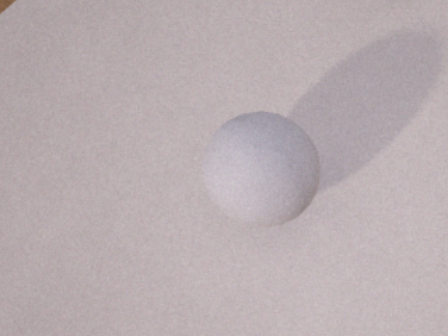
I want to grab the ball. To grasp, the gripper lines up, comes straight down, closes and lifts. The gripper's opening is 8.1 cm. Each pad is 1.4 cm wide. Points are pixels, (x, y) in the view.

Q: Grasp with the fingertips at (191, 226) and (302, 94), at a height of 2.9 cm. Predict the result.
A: It's held firmly, and lifts cleanly.
